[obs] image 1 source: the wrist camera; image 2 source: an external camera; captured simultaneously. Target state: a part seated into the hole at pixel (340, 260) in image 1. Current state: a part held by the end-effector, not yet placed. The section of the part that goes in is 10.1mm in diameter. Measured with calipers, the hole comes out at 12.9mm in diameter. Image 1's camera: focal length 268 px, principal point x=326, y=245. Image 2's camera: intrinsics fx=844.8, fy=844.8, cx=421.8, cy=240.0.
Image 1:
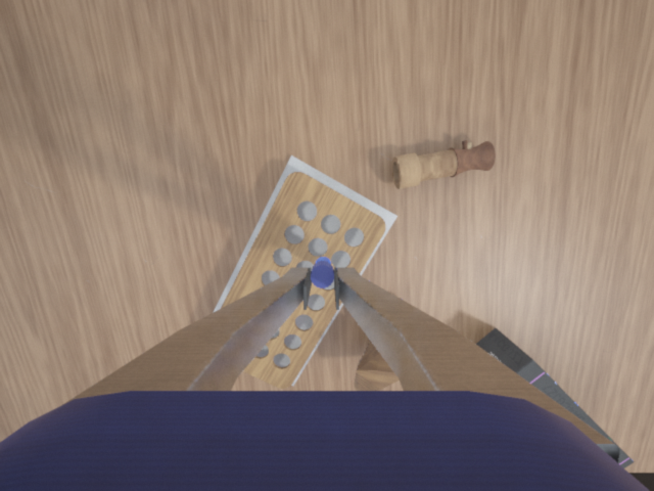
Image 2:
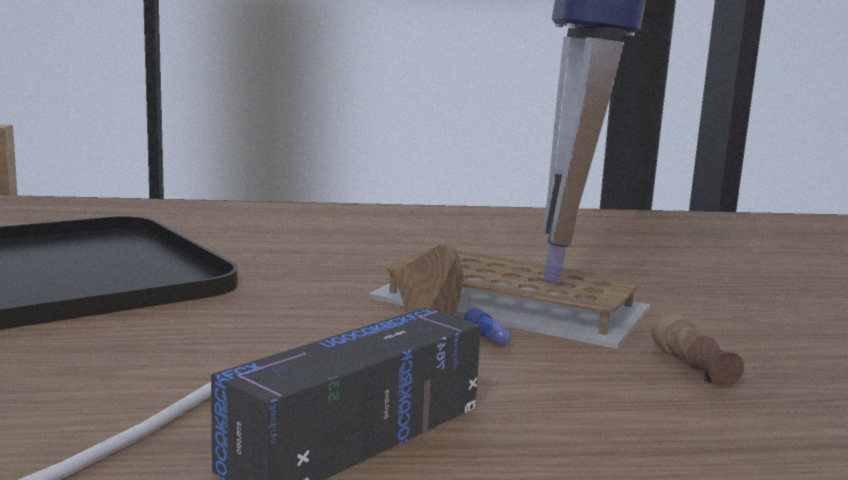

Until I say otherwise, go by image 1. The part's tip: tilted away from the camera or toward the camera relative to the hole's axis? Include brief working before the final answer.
Tip at x=323, y=262
30 mm back along its center line: x=322, y=273
If it were straight, that would be at x=322, y=278
The difference has a component of 4.7 px toward the camera
At about 1.75 px/mm, that's 4.7 / 1.75 = 2.7 mm
Its back end leans asin(2.7 / 30) = 5° that way, so its tip points away from the camera
Answer: away
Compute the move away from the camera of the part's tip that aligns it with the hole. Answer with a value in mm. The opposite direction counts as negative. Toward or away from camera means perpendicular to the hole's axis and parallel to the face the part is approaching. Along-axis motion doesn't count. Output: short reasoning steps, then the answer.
Image 1: tip at x=323, y=262, hole at x=340, y=260
Image 2: tip at x=551, y=283, hole at x=556, y=292
Let g be the gap along the axis, d the offset away from image 1's camera, and s the offset to the right in image 1
s ≈ -11.6 mm
In image 1 it looks 0.0 mm out along the axis: 0.28 g + 0.95 d + 0.11 s = 0.0
In image 2 it looks 5.0 mm out along the axis: 0.96 g - 0.08 d - 0.27 s = 5.0
Solving: g = 2.0 mm, d = 0.8 mm
Answer: -0.8
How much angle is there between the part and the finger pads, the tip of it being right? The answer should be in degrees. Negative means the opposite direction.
0
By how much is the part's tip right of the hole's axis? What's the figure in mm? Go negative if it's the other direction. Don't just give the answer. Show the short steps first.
Tip at x=323, y=262, hole at x=340, y=260
Gap along the axis ≈ 2.0 mm
Pushed straight in, it lands at x=323, y=262
Its miss has a component of 17.5 px left
Scale that way ≈ 1.51 px/mm
Offset = 17.5 / 1.51 = 11.6 mm
Answer: -11.6
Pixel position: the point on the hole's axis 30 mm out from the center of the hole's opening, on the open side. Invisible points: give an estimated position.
x=343, y=275
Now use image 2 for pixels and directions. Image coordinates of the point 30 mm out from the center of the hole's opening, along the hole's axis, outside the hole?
x=561, y=242
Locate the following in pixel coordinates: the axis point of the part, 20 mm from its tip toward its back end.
x=556, y=251
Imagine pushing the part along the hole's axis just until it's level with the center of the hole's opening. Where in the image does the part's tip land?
x=550, y=286
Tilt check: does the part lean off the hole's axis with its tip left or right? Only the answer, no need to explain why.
left
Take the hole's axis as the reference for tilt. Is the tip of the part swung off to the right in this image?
No.
